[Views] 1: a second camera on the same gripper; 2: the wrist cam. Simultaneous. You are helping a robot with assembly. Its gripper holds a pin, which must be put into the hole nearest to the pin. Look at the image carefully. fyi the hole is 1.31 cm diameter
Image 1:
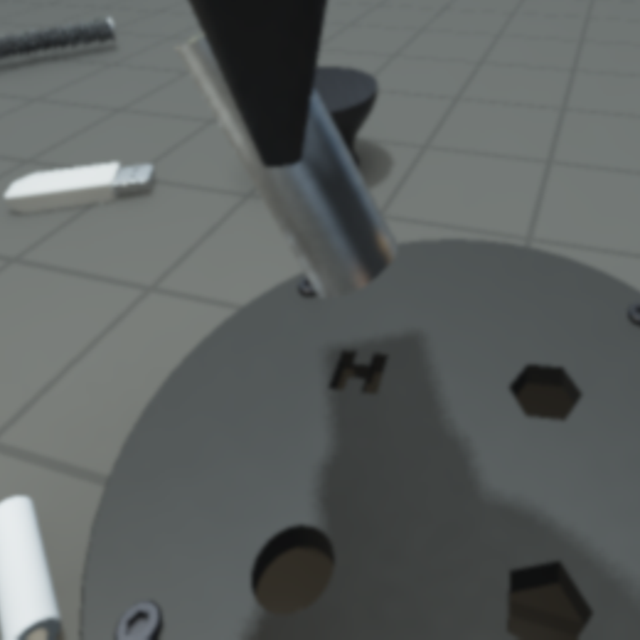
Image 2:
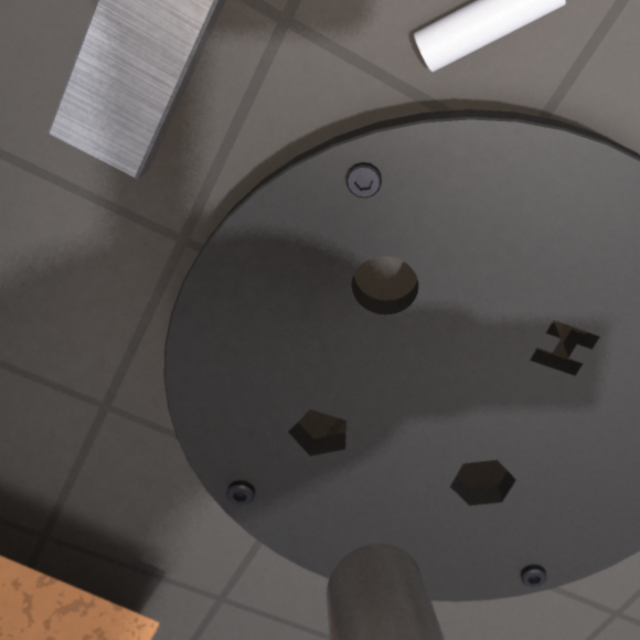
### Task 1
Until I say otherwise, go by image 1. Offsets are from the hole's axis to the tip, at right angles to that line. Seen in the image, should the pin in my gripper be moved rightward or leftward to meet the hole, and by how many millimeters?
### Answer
Leftward, 13.7 mm
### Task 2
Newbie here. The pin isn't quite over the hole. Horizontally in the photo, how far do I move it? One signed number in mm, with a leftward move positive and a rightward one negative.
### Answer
+13.7 mm
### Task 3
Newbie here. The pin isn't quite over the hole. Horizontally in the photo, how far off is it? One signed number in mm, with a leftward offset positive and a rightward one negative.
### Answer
-13.7 mm
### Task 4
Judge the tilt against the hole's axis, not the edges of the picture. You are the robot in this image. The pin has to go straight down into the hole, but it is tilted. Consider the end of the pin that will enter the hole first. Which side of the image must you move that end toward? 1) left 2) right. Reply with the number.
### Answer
1
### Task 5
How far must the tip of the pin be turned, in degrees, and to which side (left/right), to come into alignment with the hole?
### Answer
21 degrees, left
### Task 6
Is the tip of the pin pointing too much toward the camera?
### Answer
Yes
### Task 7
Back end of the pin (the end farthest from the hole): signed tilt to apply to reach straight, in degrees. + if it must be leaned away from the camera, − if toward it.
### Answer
-12°
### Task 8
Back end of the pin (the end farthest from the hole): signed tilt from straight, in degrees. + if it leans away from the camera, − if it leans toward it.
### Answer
12°
